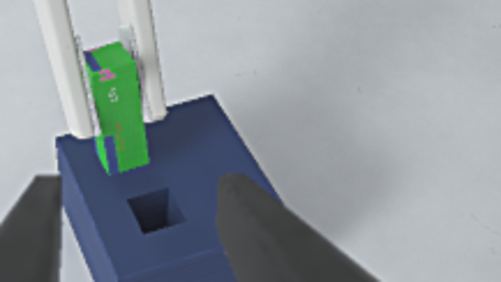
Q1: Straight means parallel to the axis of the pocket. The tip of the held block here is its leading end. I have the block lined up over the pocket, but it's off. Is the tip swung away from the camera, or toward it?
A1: Toward the camera.

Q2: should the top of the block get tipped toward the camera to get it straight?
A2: yes

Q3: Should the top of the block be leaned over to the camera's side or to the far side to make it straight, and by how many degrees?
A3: To the camera's side, 10 degrees.

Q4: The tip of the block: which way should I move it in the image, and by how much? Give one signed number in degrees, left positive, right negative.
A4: 7°

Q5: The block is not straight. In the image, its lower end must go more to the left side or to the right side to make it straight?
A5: left

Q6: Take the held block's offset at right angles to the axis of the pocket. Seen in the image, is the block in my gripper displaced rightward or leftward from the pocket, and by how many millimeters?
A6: Leftward, 13.1 mm

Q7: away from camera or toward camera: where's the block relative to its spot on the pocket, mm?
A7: away from camera, 19.3 mm

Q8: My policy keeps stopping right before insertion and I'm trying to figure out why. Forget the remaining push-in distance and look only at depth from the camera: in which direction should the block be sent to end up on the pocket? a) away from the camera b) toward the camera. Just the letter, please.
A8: b

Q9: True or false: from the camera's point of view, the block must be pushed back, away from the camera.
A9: False
